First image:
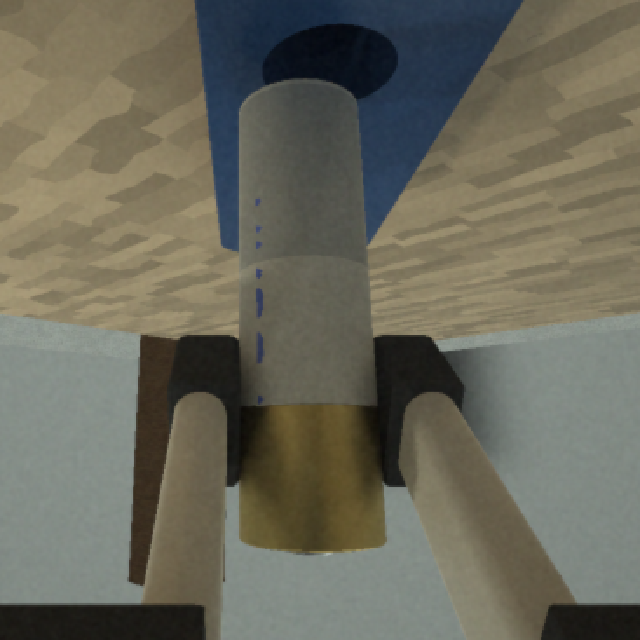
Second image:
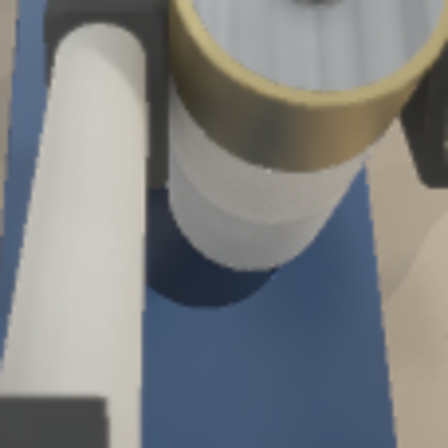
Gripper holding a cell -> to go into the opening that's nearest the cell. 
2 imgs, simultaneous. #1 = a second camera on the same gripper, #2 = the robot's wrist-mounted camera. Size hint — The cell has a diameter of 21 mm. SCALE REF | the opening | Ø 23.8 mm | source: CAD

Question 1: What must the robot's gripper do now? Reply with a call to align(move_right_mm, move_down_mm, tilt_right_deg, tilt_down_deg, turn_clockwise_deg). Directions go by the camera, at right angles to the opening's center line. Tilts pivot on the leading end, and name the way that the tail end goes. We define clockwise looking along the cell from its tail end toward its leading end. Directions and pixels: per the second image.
align(-5.5, 2.1, 0, 0, 0)
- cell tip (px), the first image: (297, 112)
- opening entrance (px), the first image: (328, 69)
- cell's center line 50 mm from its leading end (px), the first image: (307, 399)
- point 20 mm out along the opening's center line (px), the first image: (334, 172)
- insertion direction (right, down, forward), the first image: [0.00, -0.96, 0.29]
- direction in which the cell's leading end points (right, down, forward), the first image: [0.00, -0.96, 0.29]
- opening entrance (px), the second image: (204, 211)
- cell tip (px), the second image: (248, 183)
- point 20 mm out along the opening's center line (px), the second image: (209, 176)
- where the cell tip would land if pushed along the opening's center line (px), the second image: (244, 195)
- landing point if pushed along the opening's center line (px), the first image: (296, 76)
